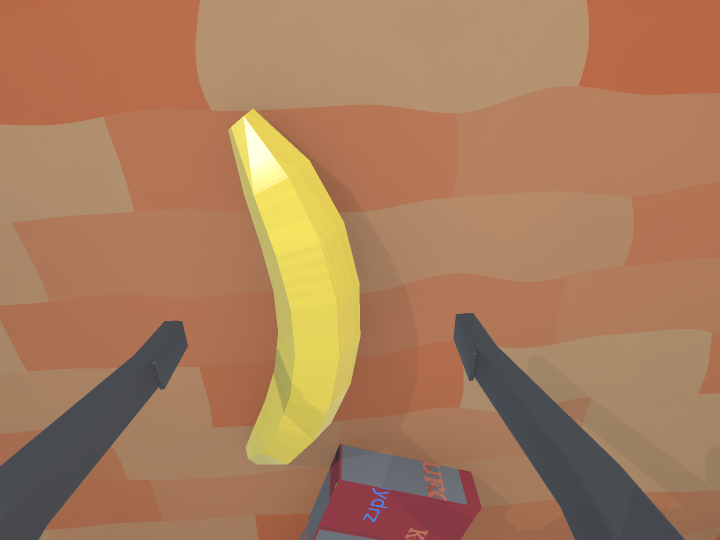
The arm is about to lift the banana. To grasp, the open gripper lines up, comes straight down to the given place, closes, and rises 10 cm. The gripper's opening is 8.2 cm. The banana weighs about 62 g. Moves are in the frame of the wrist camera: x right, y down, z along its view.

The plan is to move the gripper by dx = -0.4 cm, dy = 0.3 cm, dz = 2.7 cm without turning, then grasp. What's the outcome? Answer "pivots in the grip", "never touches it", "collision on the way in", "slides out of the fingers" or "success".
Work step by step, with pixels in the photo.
Open fingertips: (204, 331) and (427, 325)
Their height above the table: 1.0 cm
Way in: clear.
The fingers overlap it by 1.6 cm from their tips.
Width at the pads: 3.0 cm
Once gripped, the pads press on it about 5° from head-on.
Weight: about 62 g
Center of mass: (302, 332), 0.6 cm horizontally from the middle of where it's gripped
The pads can hold that.
Answer: success
